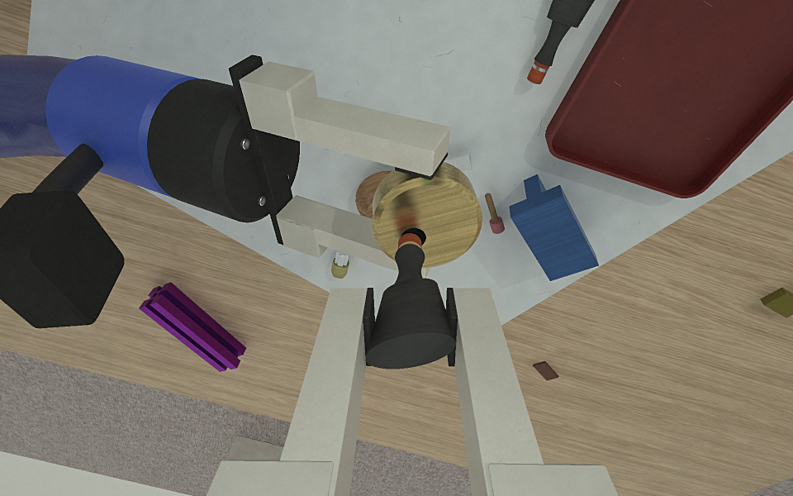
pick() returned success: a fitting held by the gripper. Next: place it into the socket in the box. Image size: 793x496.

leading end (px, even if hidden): x=409, y=243
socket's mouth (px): x=413, y=238
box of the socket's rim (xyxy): [400, 227, 426, 248]
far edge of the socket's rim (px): x=414, y=248
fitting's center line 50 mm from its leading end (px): x=410, y=313
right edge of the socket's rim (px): x=426, y=236
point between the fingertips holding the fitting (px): x=410, y=311
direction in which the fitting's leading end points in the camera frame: [0.03, -0.46, 0.89]
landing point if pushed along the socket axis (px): x=409, y=238
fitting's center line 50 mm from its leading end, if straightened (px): x=420, y=334
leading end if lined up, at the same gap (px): x=414, y=243
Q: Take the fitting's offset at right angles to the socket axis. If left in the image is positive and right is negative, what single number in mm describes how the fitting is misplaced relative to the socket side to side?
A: +1.8 mm
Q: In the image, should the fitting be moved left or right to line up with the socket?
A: Right
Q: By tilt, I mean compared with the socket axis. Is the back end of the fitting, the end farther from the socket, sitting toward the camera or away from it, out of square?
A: Toward the camera
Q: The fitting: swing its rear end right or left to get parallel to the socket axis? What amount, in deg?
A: right, 3 degrees
